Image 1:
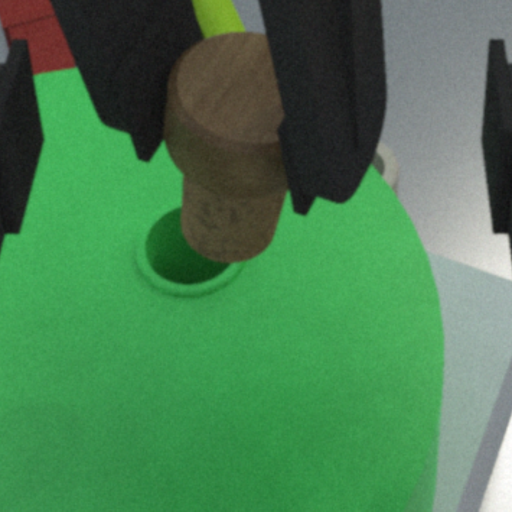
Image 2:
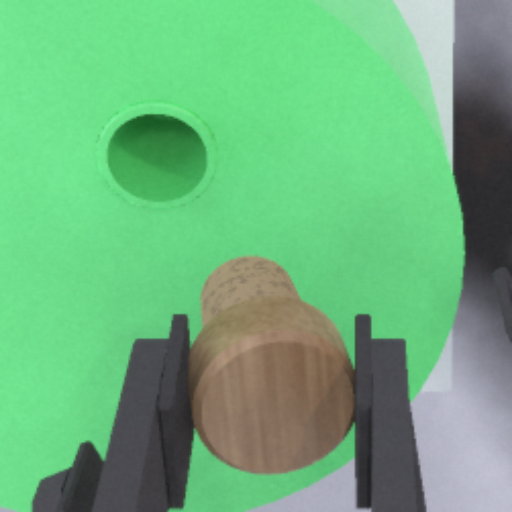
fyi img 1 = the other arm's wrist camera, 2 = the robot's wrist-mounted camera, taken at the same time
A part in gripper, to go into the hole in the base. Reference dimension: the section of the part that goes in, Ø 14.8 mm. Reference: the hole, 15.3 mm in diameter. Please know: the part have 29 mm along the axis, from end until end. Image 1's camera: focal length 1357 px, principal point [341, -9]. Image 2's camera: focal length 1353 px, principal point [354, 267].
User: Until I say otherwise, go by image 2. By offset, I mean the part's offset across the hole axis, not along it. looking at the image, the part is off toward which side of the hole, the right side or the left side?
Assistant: the right side
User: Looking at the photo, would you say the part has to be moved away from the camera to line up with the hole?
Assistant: No
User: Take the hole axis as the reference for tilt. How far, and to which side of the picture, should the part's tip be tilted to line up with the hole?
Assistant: 7° to the right
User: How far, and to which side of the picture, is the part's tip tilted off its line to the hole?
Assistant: 7° to the left
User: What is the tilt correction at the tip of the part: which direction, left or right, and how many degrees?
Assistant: Right, 7°
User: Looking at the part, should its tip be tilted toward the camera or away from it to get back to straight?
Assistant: toward
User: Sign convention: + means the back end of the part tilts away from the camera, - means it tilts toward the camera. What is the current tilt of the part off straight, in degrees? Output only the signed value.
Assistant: -7
